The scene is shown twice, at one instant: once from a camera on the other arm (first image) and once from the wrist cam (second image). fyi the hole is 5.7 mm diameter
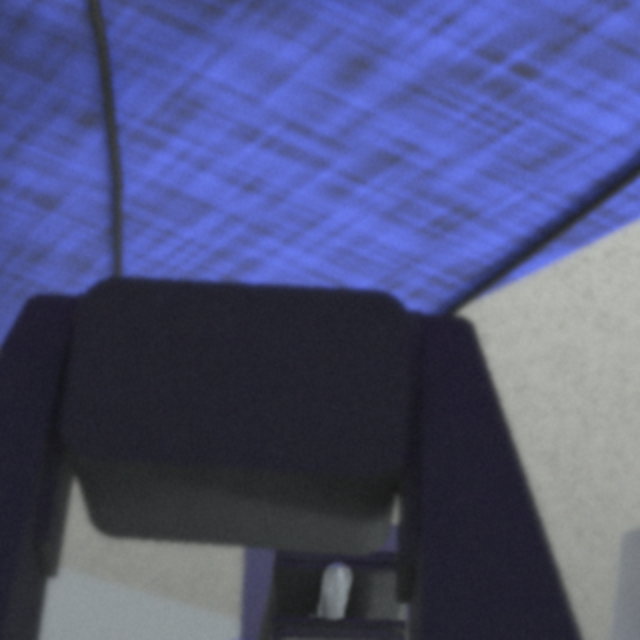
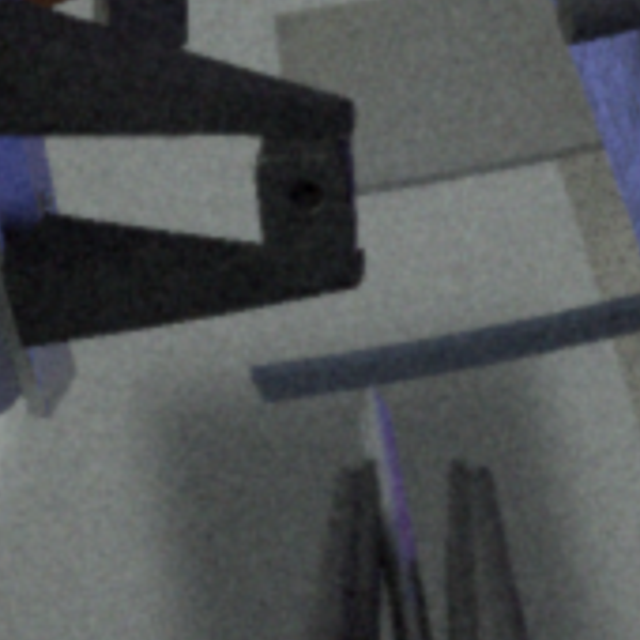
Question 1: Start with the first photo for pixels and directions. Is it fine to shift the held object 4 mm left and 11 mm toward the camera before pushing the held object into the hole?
No. Swing the held object's rear end 6° toward the camera, pivoting on its tip. Then make that move, and guide it straight in.
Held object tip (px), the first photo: (339, 565)
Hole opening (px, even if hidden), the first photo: (306, 460)
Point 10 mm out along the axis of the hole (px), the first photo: (304, 507)
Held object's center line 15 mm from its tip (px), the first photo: (334, 595)
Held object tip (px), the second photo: (370, 386)
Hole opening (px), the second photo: (306, 196)
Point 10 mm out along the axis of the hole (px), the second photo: (302, 227)
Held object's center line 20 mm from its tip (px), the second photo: (391, 514)
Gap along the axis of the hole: 53 mm
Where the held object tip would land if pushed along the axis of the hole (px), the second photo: (372, 172)
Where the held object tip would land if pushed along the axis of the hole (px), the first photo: (360, 347)

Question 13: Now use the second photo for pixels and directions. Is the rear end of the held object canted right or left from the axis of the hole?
Right

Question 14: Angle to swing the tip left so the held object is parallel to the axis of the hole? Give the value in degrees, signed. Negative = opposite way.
-6
